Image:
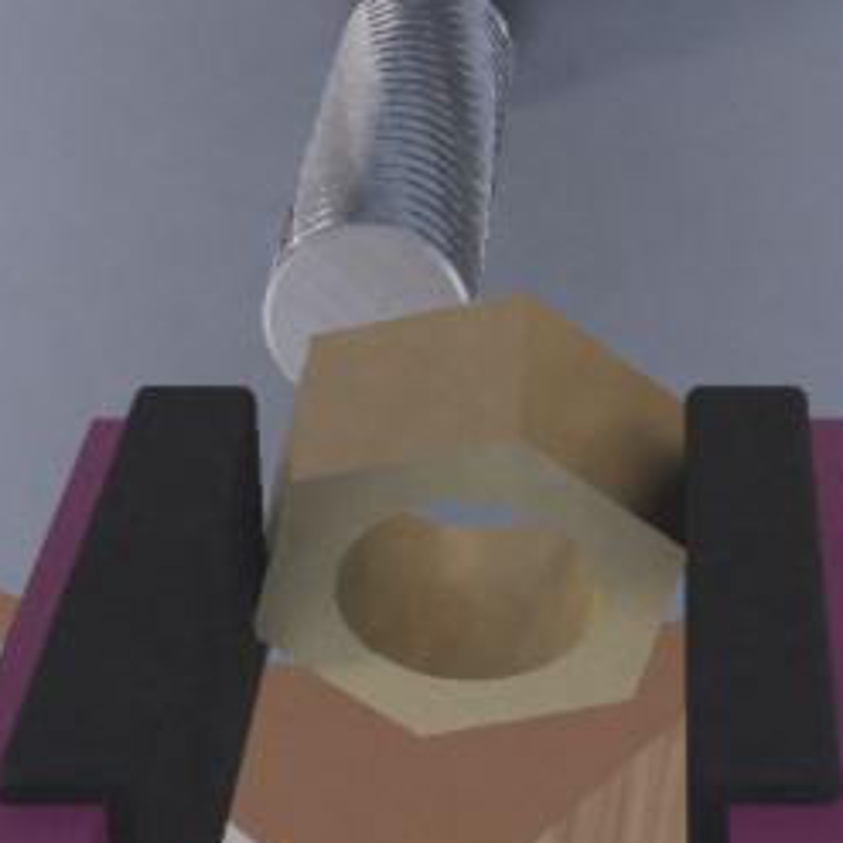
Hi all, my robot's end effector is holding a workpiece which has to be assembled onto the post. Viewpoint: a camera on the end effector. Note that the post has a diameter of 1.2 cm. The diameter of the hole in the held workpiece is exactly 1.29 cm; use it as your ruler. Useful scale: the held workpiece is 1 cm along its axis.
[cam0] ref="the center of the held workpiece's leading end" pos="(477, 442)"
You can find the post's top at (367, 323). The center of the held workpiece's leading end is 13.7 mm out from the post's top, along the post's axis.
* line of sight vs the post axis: 27 degrees
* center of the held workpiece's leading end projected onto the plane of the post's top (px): (493, 324)

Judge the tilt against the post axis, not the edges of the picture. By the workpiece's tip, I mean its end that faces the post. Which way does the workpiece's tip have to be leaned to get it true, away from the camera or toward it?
Away

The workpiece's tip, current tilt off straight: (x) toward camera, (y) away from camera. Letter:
x
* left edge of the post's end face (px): (264, 305)
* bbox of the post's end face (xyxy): [263, 229, 470, 414]

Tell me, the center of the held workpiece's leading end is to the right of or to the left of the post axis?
right
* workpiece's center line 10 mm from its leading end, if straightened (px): (464, 542)
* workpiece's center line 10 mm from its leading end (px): (467, 591)
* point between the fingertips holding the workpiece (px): (475, 516)
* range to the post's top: 16.1 cm
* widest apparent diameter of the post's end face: 209 px
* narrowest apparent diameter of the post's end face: 185 px
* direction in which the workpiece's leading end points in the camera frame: [0.00, -0.64, 0.77]
